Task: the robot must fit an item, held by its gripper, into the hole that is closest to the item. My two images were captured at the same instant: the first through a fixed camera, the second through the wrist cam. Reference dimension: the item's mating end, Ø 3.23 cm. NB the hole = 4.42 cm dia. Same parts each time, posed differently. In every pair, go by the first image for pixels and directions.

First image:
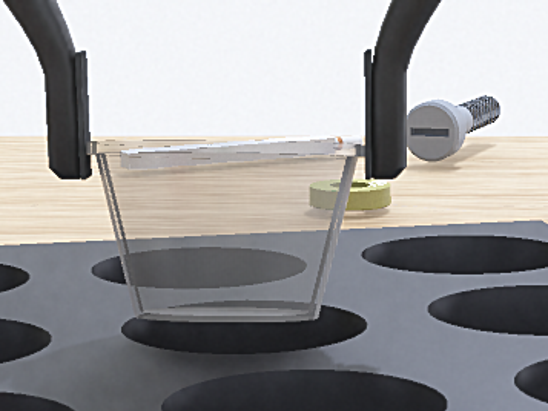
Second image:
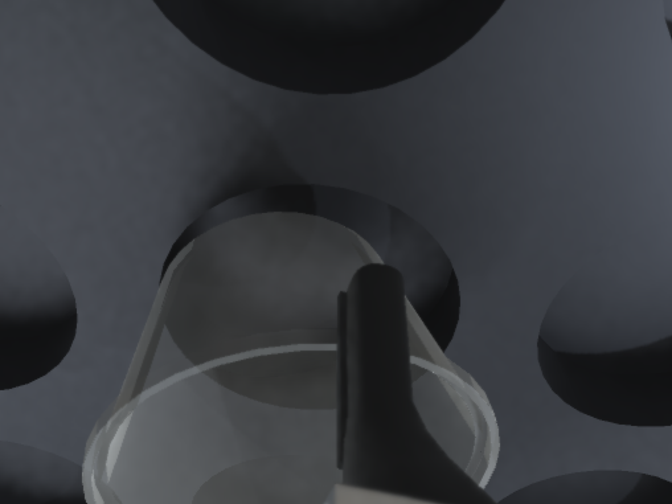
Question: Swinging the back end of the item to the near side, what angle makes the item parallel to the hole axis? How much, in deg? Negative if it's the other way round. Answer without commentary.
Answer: 9

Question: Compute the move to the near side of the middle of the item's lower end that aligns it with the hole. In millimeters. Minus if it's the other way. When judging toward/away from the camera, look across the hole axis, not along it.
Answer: -5.4

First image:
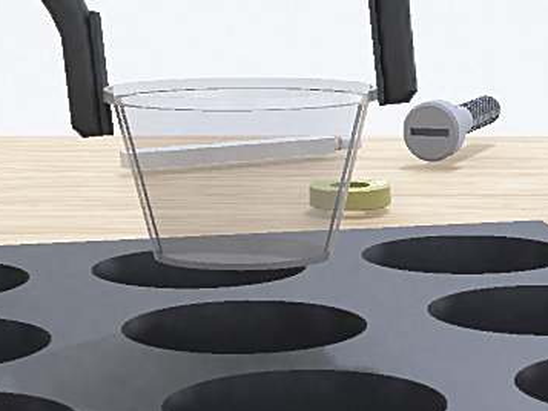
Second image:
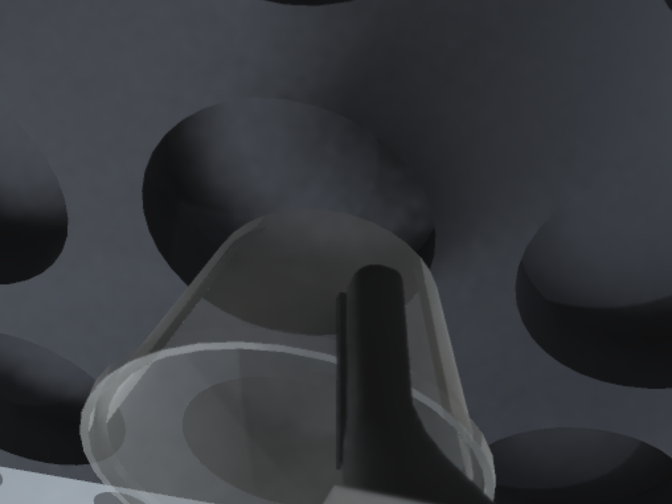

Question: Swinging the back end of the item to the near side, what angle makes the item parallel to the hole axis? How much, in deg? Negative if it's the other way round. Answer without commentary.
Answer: 2

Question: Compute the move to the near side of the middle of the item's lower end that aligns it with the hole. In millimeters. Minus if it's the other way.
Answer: 7.9

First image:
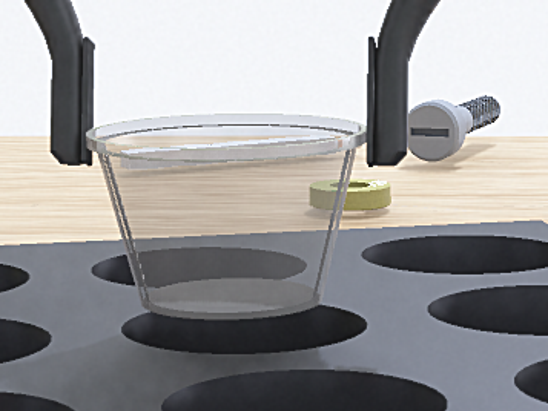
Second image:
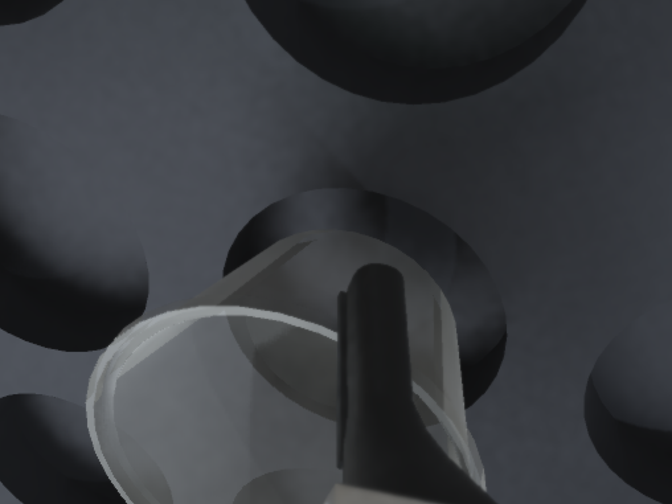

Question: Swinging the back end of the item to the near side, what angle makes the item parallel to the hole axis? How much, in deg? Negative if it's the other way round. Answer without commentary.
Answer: 0

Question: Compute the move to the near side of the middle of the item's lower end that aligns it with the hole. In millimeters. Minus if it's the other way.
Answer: -1.1

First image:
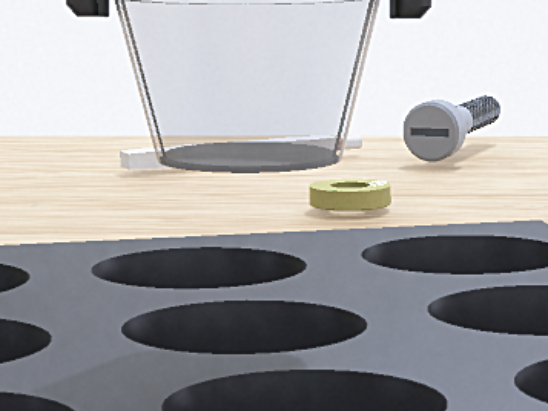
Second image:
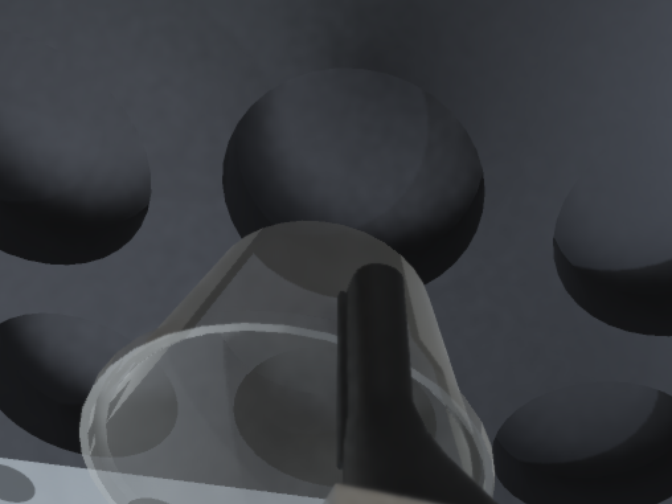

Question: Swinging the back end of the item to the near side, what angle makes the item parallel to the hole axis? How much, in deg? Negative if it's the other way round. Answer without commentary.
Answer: 0

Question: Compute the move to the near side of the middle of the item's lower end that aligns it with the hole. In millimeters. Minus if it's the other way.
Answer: -1.2

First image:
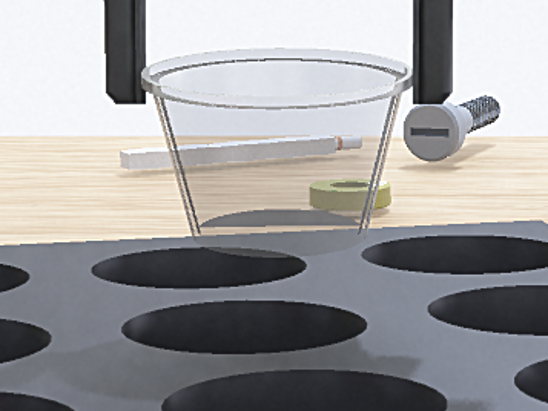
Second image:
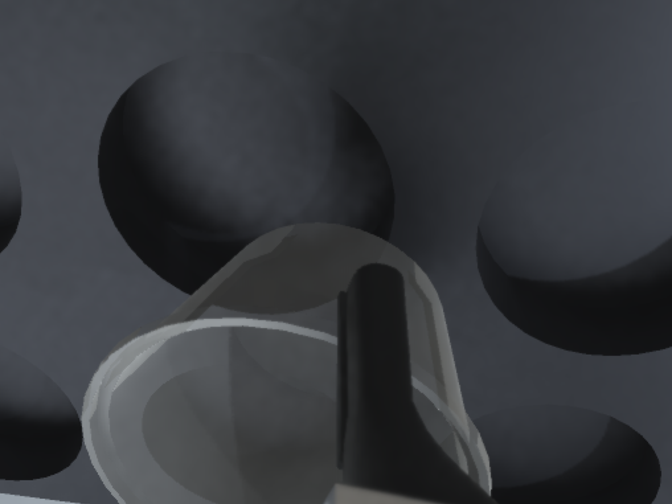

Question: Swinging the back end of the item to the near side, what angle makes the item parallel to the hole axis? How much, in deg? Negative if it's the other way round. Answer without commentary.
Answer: -5

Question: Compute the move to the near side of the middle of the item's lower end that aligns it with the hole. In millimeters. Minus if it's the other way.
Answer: 16.4
